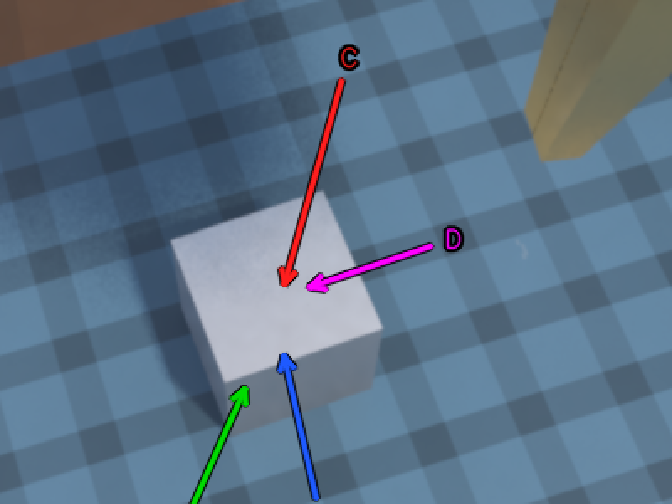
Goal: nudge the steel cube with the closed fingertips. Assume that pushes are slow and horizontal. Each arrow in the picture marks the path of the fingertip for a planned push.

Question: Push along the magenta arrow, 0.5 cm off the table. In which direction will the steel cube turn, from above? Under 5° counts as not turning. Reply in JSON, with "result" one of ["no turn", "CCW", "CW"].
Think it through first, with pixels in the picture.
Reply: The push goes from (430, 246) to (310, 286).
In the picture, it goes mostly left.
The center of mass is at (275, 317). Projected to the push's height, it's at (275, 337).
The push's line passes above the center of mass.
Pushing left, above the center of mass, turns it counterclockwise.
Answer: {"result": "CCW"}
